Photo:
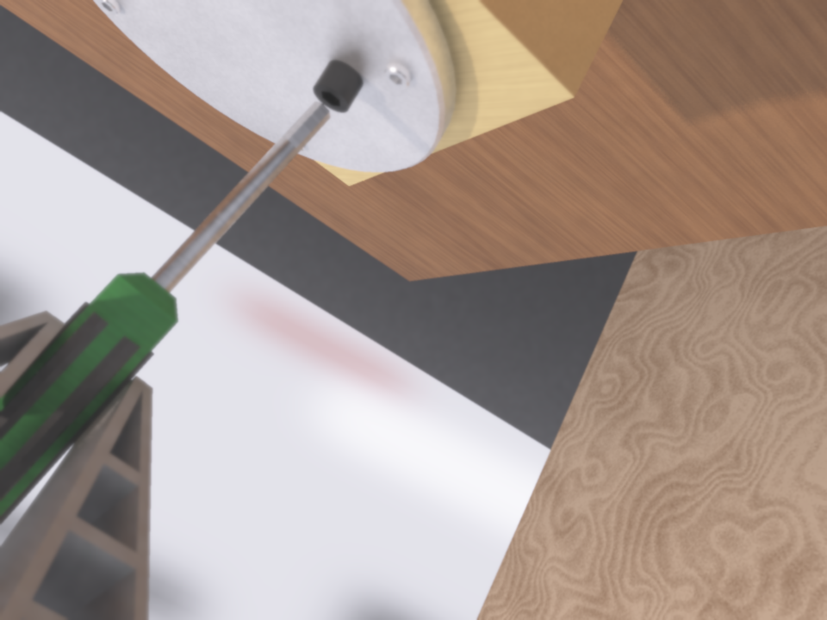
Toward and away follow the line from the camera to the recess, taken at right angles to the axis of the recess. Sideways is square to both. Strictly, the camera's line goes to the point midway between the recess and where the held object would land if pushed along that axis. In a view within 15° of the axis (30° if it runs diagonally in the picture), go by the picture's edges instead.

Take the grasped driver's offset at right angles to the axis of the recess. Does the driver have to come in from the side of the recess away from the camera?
Yes

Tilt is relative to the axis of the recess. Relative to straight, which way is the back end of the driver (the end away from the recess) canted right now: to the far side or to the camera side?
Far side

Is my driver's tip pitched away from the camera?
No.

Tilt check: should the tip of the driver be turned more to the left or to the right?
left
